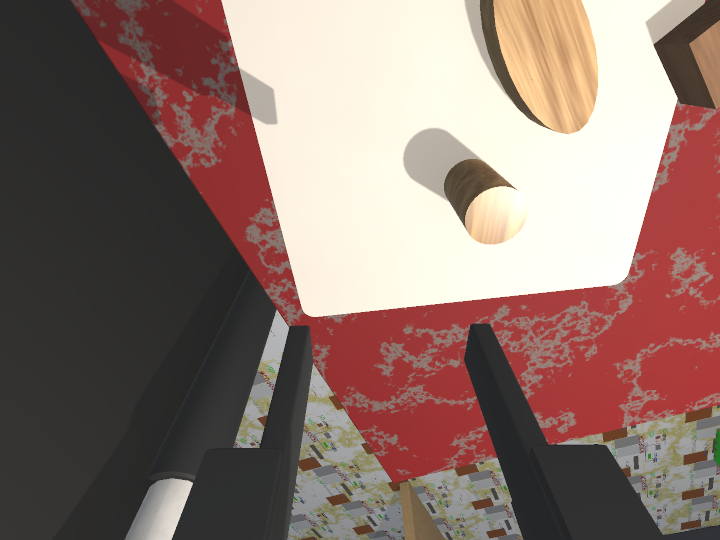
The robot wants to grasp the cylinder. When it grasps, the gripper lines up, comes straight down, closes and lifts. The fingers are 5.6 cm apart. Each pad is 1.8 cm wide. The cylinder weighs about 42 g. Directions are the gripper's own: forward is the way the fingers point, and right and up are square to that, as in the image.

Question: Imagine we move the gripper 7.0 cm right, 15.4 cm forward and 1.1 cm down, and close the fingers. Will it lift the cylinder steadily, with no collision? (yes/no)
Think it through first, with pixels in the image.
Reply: Open fingertips: [429, 211] and [505, 210]
Their height above the table: 1.3 cm
Way in: clear.
The fingers overlap it by 5.0 cm from their tips.
Width at the pads: 3.3 cm
Once gripped, the pads press on it about 15° from head-on.
Weight: about 42 g
Center of mass: [481, 198], 1.4 cm horizontally from the middle of where it's gripped
The pads can hold that.
Answer: yes
